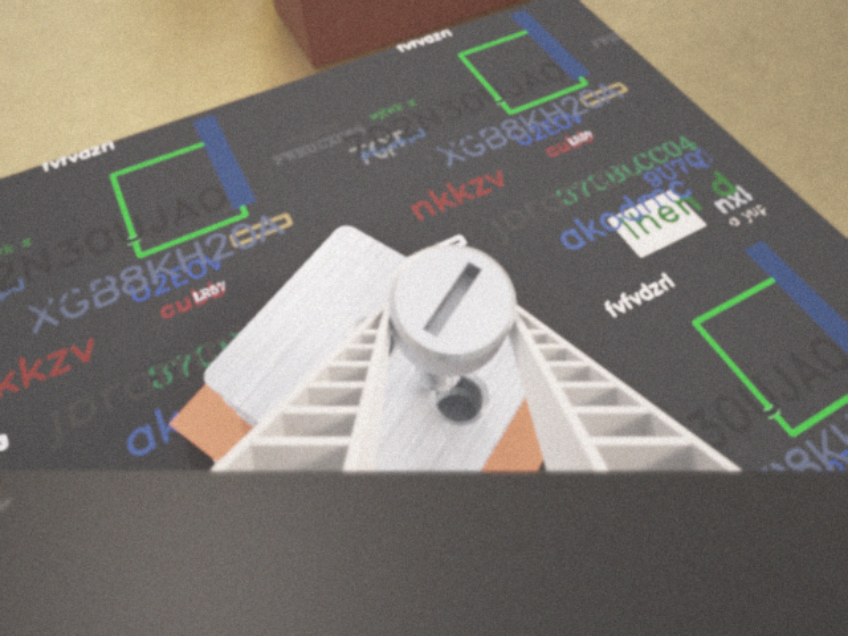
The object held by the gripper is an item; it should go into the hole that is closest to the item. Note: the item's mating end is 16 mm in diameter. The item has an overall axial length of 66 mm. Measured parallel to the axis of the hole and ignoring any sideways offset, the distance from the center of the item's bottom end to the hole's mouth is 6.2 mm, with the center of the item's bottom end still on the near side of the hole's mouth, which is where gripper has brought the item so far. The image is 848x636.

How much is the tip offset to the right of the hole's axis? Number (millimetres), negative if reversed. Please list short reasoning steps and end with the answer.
Tip at x=438, y=370, hole at x=459, y=396
Gap along the axis ≈ 6.2 mm
Pushed straight in, it lands at x=438, y=377
Its miss has a component of 24.1 px to the left
Scale that way ≈ 2.78 px/mm
Offset = 24.1 / 2.78 = 8.7 mm
Final answer: -8.7

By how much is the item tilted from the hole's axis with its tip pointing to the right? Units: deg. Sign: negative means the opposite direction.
-2

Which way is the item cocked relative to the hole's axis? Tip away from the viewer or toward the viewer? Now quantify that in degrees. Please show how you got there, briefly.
If it were straight, the item would be seen about 22° from end-on
It's seen about 15° from end-on
Its top leans 22 - 15 = 7° toward the viewer, so its tip points away from the viewer
Final answer: 7° away

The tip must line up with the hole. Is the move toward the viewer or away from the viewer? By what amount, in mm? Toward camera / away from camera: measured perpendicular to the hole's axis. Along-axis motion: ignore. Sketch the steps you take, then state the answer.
Tip at x=438, y=370, hole at x=459, y=396
Gap along the axis ≈ 6.2 mm
Pushed straight in, it lands at x=438, y=377
Its miss has a component of 15.6 px away from the viewer
Scale that way ≈ 2.61 px/mm
Offset = 15.6 / 2.61 = 6.0 mm
Final answer: 6.0 mm toward
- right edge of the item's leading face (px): x=458, y=374
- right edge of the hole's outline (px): x=483, y=400
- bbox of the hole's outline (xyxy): [435, 373, 483, 420]
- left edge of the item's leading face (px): x=418, y=367
